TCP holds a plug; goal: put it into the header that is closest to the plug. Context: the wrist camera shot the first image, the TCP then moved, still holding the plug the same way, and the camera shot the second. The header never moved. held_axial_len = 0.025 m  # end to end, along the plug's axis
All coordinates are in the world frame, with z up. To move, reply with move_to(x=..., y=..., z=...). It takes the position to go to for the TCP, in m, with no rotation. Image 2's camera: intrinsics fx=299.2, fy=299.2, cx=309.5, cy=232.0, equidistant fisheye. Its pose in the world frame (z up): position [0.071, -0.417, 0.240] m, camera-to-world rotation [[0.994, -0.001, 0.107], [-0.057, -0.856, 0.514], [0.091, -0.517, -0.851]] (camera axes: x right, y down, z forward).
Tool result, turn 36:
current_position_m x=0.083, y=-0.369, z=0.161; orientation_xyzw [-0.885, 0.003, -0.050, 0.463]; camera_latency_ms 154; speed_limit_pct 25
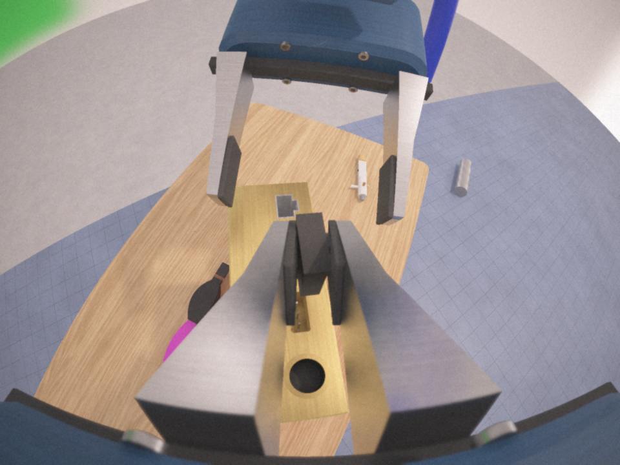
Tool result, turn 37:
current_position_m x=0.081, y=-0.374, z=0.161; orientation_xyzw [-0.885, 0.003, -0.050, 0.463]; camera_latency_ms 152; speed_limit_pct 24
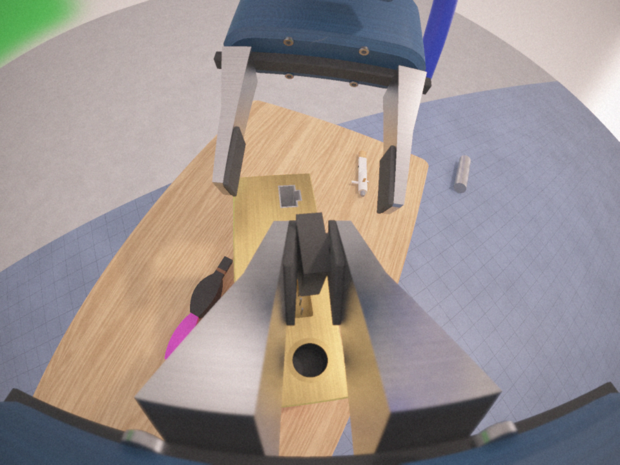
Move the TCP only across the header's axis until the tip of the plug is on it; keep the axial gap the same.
move_to(x=0.080, y=-0.376, z=0.161)
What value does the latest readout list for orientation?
[-0.885, 0.003, -0.050, 0.463]
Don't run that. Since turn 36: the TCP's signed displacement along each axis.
x=-0.002, y=-0.005, z=0.000
